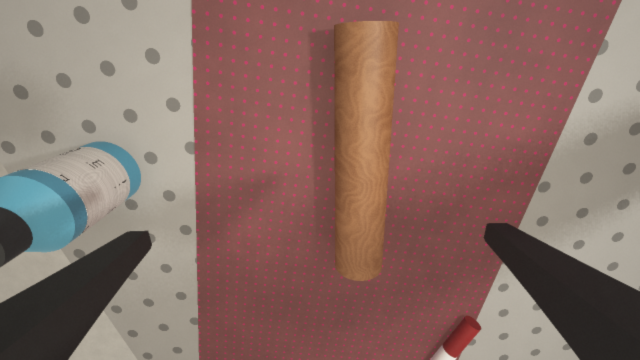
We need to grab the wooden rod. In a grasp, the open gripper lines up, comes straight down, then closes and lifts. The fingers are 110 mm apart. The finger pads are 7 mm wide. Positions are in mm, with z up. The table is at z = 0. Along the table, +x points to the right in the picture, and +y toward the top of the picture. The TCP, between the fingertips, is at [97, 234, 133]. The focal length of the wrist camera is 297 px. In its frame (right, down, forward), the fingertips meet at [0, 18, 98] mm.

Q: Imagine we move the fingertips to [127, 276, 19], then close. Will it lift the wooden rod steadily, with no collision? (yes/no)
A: yes

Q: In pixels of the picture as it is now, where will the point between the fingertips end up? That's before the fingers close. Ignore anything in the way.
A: [363, 77]

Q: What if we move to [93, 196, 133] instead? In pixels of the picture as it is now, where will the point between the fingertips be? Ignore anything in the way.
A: [306, 320]

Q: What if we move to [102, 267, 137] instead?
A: [336, 139]

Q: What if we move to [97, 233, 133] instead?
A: [318, 236]

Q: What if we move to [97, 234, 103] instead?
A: [317, 195]

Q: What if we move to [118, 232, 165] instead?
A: [409, 319]

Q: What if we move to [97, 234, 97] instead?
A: [316, 189]

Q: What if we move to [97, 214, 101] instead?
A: [317, 233]

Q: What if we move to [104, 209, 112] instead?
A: [334, 257]
